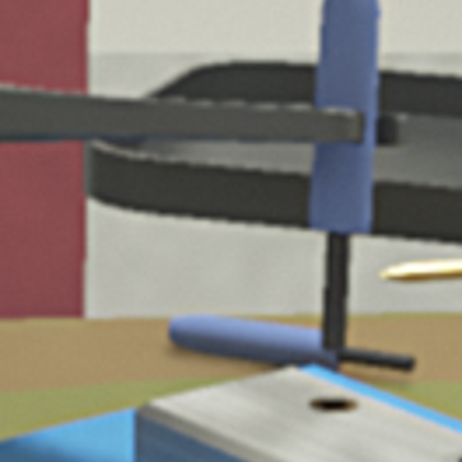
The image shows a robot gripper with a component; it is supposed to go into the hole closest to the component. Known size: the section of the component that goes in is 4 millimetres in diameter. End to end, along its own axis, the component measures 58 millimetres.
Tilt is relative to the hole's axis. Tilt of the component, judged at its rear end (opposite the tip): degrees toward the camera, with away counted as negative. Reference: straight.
-13°
